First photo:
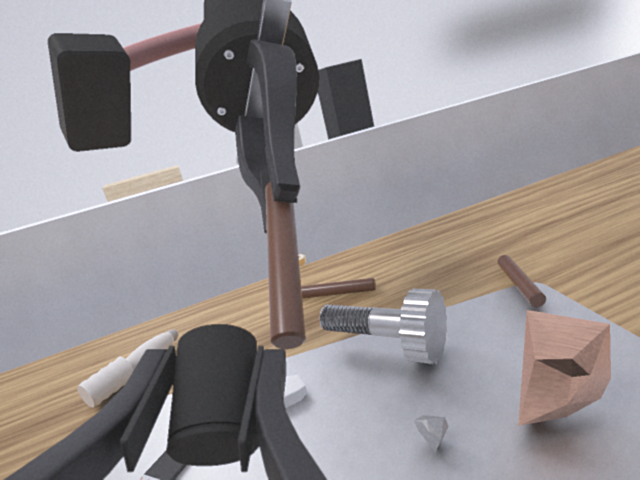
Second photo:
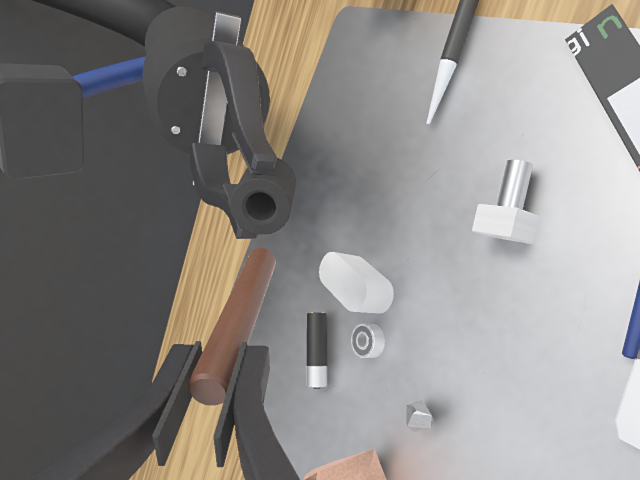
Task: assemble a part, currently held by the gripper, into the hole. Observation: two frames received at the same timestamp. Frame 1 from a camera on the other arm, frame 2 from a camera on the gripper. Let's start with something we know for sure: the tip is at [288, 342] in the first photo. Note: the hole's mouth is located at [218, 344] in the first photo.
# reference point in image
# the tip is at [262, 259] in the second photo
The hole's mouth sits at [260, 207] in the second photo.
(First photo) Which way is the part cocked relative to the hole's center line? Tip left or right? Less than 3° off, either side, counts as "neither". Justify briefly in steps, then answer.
Tip at [288, 342]
50 mm back along its center line: [281, 229]
If it were straight, that would be at [279, 235]
The difference has a component of 1.7 px right
At about 2.44 px/mm, that's 1.7 / 2.44 = 0.7 mm
Its tail end leans asin(0.7 / 50) = 1° that way, so its tip points left
Final answer: neither
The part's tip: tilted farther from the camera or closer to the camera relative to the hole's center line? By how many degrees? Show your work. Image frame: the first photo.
Tip at [288, 342]
50 mm back along its center line: [281, 229]
If it were straight, that would be at [279, 235]
The difference has a component of 5.4 px closer to the camera
At about 1.7 px/mm, that's 5.4 / 1.7 = 3.2 mm
Its tail end leans asin(3.2 / 50) = 4° that way, so its tip points farther from the camera
Final answer: 4° farther
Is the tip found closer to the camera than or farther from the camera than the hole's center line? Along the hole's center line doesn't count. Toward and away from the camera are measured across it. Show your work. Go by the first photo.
The first photo: tip at [288, 342], hole at [218, 344]
The second photo: tip at [262, 259], hole at [260, 207]
Let g be the gap along the axis, d the offset away from the first photo's camera, and s the offset to the right in the first photo
s ≈ 22.8 mm
In the first photo it looks 0.2 mm out along the axis: 0.87 g - 0.5 d + 0.04 s = 0.2
In the second photo it looks 8.3 mm across the axis (right is positive): 0.98 d + 0.2 s = 8.3
Solving: g = 1.4 mm, d = 3.8 mm
Final answer: farther
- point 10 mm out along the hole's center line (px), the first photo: [219, 317]
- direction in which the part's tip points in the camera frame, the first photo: [0.10, 0.77, -0.63]
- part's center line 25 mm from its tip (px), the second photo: [249, 291]
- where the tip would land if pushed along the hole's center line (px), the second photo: [262, 257]
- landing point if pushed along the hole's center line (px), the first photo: [288, 346]
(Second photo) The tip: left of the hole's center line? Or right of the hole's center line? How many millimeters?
7.3 mm right
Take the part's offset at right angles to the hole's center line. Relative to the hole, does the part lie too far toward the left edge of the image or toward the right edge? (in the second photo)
It lies too far toward the right edge.
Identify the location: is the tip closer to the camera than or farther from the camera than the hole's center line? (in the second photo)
farther
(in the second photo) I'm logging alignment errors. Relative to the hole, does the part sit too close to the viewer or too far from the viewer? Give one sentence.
It sits too far from the viewer.
